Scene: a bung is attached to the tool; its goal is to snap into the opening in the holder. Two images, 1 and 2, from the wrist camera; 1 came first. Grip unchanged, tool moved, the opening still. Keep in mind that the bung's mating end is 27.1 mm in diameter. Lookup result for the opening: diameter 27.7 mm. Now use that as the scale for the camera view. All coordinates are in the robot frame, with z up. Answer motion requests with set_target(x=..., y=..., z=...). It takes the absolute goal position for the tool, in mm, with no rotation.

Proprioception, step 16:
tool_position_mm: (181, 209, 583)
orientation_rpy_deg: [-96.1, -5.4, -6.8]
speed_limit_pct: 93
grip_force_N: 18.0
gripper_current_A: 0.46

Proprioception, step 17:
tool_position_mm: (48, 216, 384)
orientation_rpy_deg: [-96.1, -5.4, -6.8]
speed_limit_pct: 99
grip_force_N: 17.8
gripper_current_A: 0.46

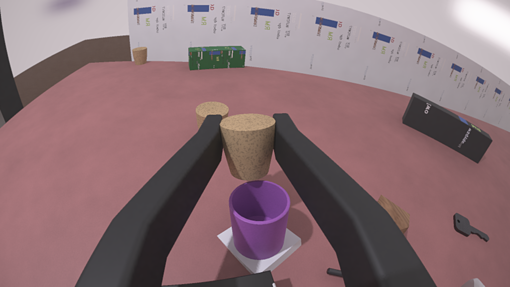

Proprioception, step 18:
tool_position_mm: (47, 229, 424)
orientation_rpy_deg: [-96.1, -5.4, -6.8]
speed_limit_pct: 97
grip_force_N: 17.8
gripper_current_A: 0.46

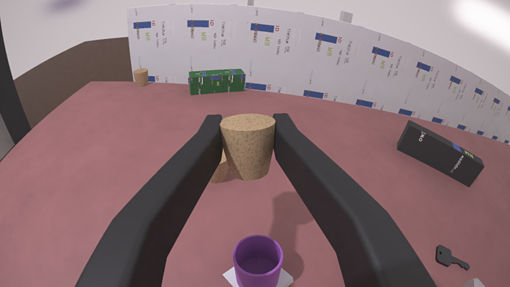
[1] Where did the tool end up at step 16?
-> (181, 209, 583)

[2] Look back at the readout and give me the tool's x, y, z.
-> (47, 229, 424)
